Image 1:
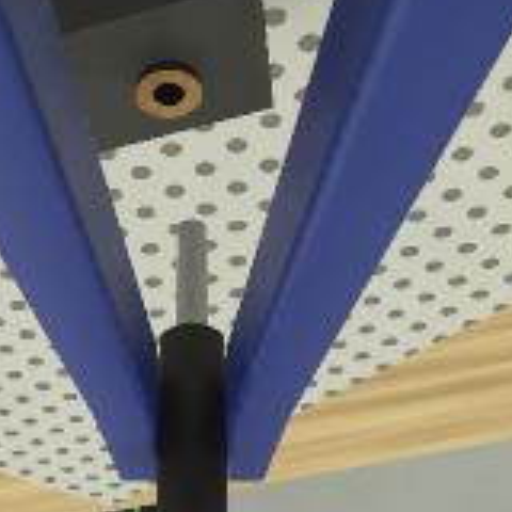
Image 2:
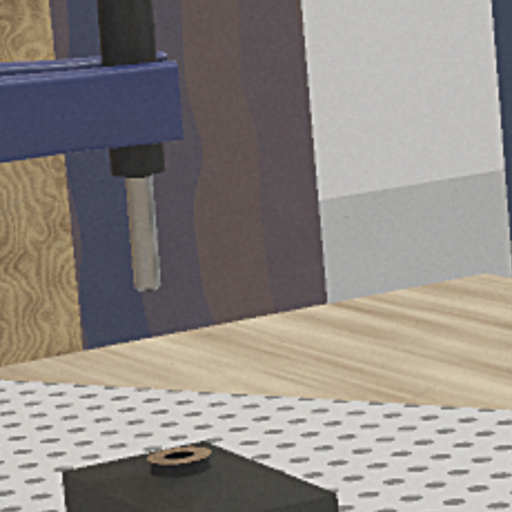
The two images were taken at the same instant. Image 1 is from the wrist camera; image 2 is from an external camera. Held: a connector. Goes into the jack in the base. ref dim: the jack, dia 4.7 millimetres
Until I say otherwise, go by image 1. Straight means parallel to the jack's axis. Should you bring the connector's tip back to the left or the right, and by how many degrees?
The left, 2°

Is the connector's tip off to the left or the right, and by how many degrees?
The right, 2°

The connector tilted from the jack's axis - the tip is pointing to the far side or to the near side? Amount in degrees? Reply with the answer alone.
0°

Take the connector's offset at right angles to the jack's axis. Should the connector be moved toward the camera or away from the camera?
away from the camera

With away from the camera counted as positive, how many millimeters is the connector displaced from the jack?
-2.1 mm
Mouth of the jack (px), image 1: x=168, y=94
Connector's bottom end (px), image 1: x=192, y=224
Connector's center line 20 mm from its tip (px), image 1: x=192, y=354
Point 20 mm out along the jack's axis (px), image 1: x=173, y=203
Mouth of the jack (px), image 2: x=179, y=455
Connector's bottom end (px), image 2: x=148, y=289
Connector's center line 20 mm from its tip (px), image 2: x=137, y=158
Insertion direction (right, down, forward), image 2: [0.09, 0.99, 0.09]
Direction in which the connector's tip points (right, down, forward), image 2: [0.07, 0.99, 0.13]
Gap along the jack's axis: 25.3 mm
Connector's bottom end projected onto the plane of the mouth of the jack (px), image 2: x=163, y=453
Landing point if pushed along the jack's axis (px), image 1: x=184, y=83
